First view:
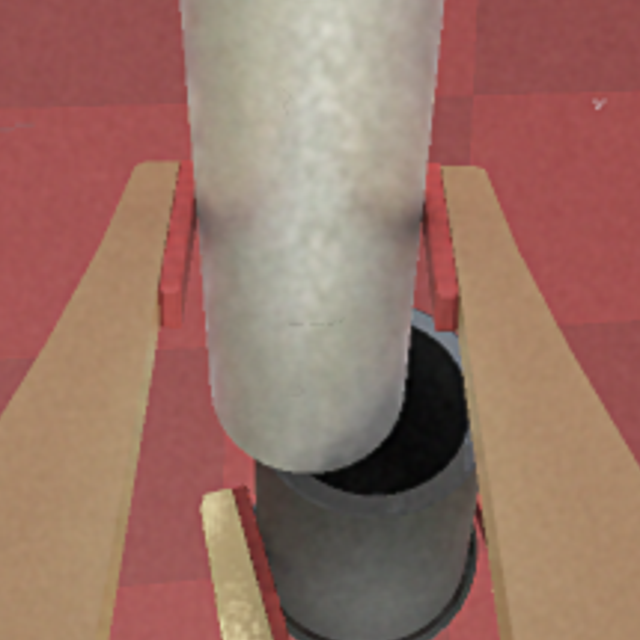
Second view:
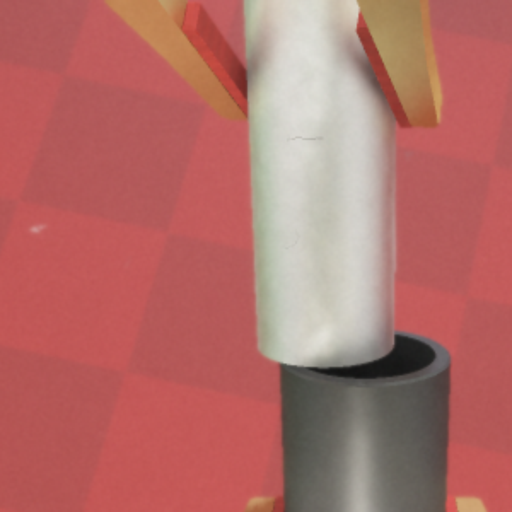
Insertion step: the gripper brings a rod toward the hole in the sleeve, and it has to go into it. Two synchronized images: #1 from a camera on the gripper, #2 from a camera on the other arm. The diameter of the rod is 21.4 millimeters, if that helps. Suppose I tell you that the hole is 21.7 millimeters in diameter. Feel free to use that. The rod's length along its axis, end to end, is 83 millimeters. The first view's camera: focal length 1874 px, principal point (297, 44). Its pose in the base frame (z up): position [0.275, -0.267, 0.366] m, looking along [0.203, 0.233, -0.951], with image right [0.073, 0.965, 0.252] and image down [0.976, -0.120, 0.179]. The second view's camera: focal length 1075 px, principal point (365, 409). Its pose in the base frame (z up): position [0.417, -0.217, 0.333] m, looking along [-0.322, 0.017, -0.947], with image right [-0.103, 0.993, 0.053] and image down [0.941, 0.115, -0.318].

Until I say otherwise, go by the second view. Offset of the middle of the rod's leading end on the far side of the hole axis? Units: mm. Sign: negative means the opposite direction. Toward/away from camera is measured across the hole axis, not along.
4.3

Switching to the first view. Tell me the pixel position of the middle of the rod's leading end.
(307, 383)

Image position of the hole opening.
(371, 403)

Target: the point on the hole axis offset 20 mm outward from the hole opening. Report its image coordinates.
(378, 315)

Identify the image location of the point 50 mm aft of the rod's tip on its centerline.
(310, 128)

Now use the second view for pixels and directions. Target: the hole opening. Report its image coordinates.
(365, 353)

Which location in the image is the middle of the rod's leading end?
(325, 344)

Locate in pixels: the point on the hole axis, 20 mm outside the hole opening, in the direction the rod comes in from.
(365, 224)

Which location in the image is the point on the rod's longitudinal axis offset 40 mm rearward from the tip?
(321, 78)

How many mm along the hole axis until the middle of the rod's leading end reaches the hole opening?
0.2 mm

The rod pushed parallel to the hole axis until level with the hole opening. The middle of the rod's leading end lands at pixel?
(325, 345)

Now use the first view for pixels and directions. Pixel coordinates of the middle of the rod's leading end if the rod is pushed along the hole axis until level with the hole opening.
(307, 383)
